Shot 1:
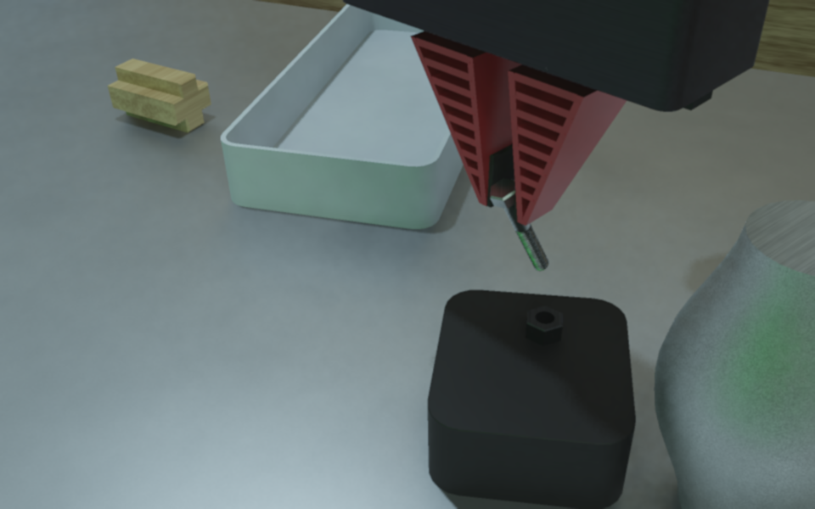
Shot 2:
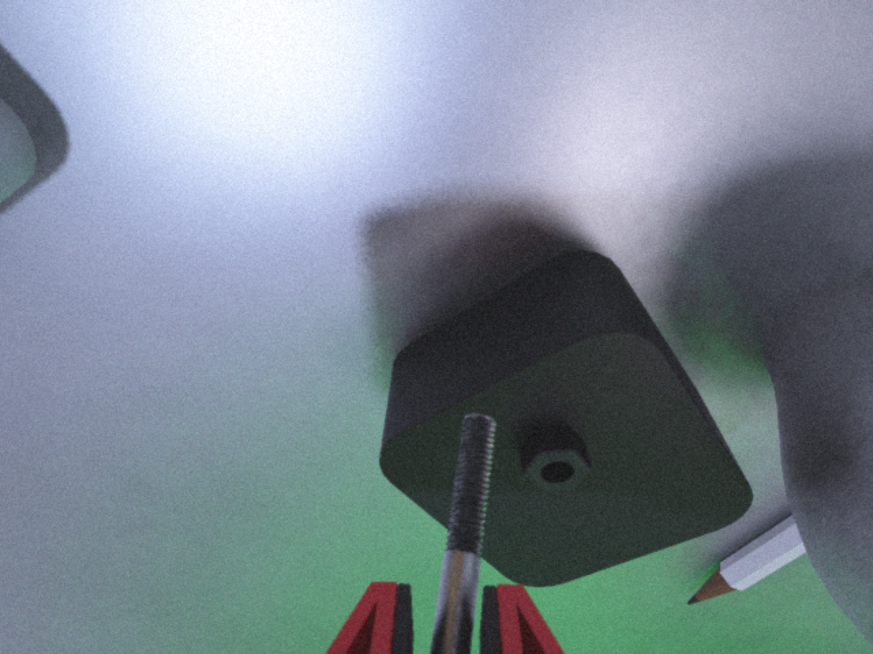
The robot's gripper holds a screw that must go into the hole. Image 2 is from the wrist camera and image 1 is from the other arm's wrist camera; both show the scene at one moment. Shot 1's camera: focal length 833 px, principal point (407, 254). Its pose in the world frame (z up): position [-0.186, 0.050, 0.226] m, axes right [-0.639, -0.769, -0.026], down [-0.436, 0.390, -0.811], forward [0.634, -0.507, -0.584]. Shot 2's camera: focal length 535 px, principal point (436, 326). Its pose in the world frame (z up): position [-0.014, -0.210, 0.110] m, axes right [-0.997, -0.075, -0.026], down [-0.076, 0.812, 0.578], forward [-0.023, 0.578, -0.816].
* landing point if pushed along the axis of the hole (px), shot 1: (540, 274)
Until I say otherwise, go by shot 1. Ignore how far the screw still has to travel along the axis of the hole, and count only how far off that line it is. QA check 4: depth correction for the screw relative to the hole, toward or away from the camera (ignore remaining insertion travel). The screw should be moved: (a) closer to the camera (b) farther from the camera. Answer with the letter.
a
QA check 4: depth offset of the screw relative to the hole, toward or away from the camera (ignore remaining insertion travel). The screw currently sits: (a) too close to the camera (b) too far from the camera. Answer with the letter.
b
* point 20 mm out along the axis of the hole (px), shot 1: (549, 271)
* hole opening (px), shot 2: (557, 472)
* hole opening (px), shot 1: (544, 317)
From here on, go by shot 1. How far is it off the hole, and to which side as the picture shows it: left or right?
2.8 mm to the left
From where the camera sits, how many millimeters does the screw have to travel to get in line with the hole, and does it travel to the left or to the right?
2.8 mm, to the right
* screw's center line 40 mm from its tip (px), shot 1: (505, 192)
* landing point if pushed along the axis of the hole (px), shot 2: (478, 403)
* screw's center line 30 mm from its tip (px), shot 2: (455, 609)
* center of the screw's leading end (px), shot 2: (479, 419)
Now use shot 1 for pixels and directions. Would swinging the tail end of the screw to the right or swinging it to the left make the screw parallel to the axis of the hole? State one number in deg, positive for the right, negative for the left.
+20.4
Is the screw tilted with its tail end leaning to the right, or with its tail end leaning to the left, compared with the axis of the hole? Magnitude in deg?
left, 20.4°
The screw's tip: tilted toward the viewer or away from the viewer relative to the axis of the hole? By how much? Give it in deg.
away, 15.8°
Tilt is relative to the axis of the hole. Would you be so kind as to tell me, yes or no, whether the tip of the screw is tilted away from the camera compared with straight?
Yes
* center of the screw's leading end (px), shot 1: (541, 264)
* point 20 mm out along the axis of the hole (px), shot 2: (575, 565)
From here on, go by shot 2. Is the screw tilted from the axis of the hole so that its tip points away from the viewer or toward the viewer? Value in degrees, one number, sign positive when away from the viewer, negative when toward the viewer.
-22.8
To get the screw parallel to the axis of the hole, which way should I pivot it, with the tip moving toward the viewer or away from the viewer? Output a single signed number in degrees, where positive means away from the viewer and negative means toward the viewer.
+22.8
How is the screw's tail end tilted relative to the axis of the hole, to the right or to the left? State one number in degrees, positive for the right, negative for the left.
-12.0
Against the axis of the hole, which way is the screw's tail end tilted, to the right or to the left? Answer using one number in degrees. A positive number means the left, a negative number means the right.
+12.0
